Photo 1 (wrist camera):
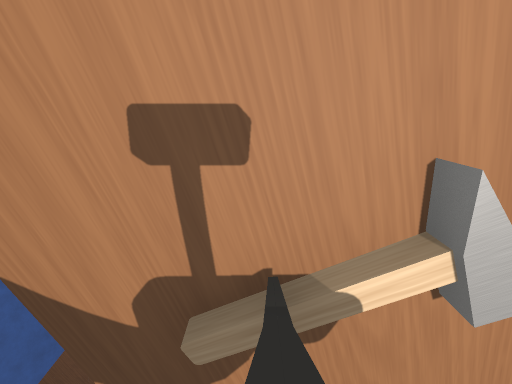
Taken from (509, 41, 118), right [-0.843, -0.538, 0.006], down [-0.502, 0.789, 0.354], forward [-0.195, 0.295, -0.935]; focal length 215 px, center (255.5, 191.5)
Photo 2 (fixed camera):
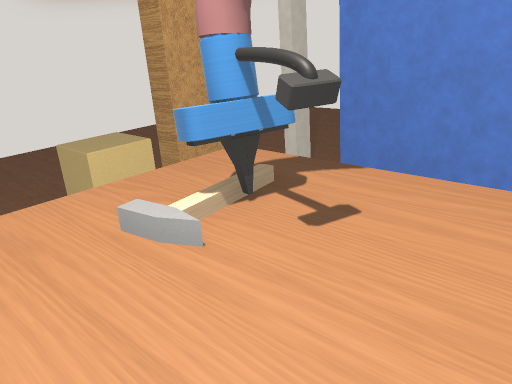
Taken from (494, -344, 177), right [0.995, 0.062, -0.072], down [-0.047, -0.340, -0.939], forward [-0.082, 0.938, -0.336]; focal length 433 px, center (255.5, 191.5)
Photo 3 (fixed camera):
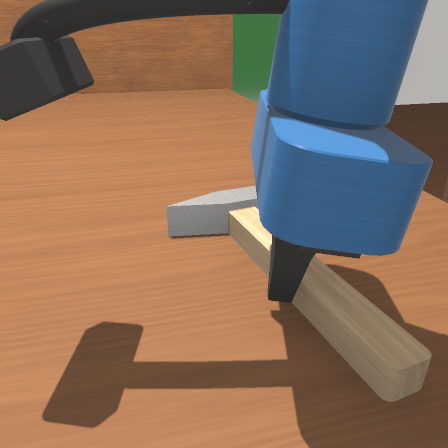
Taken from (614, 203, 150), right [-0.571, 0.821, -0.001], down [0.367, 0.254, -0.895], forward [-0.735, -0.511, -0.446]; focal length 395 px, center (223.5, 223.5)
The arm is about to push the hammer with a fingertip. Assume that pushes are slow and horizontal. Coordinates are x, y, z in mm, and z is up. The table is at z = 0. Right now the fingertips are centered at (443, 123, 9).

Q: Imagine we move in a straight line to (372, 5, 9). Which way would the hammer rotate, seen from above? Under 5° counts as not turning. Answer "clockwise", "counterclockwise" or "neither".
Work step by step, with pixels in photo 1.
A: The push goes from (272, 282) to (500, 195).
In photo 1, it goes mostly right.
The center of mass is at (450, 260). Projected to the push's height, it's at (444, 256).
The push's line passes above the center of mass.
Pushing right, above the center of mass, turns it clockwise.
Answer: clockwise

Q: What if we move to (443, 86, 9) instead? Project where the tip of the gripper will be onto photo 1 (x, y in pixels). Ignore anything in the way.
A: (307, 241)

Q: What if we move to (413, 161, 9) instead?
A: (277, 334)

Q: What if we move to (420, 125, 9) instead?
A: (299, 299)

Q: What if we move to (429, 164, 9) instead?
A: (256, 328)

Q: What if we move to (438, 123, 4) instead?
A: (278, 280)
